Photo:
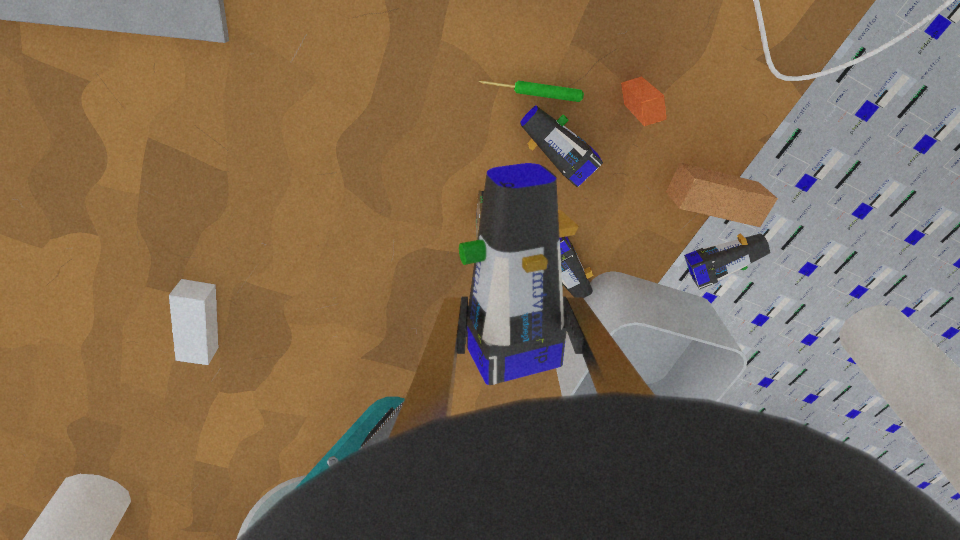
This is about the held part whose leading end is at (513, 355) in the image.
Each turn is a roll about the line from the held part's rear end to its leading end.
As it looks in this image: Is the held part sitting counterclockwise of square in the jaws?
Yes

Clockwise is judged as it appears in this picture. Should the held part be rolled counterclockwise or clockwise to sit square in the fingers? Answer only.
Clockwise
